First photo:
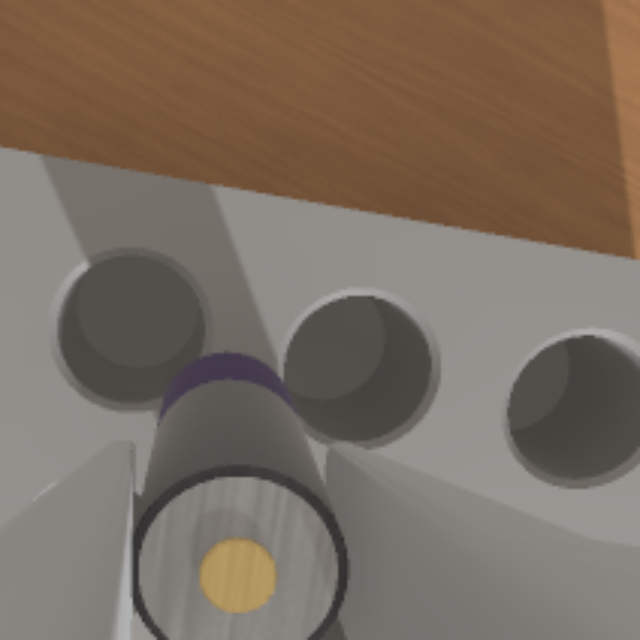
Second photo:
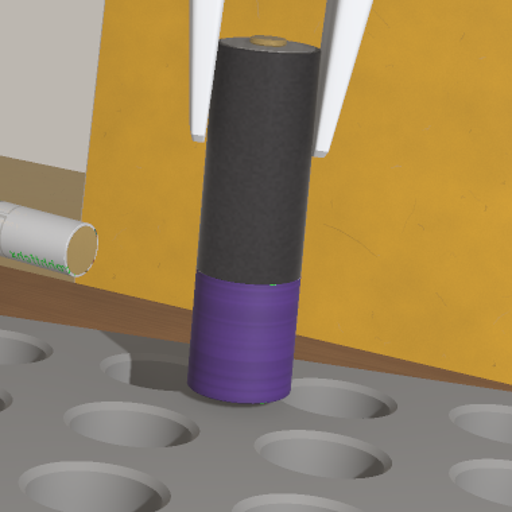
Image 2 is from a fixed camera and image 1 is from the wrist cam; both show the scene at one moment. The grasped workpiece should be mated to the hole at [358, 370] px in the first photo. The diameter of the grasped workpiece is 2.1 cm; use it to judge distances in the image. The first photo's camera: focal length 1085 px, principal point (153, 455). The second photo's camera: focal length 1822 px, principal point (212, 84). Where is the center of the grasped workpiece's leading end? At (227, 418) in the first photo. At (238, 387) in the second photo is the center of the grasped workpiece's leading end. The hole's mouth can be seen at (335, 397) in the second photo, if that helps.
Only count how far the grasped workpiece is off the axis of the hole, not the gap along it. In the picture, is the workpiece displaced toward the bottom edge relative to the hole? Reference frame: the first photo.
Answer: Yes

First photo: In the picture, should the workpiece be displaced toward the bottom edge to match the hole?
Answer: No

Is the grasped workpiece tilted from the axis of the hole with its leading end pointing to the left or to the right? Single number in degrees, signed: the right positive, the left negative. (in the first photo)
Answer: 2
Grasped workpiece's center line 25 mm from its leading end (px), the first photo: (229, 456)
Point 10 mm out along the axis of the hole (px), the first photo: (370, 381)
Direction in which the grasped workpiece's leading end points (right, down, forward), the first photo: [0.05, -0.24, 0.97]
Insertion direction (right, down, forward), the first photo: [0.01, -0.23, 0.97]
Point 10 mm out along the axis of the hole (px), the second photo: (341, 350)
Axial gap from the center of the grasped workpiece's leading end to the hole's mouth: 2.2 mm
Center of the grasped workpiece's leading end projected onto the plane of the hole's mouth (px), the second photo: (237, 398)
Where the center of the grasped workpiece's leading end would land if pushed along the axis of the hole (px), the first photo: (226, 415)
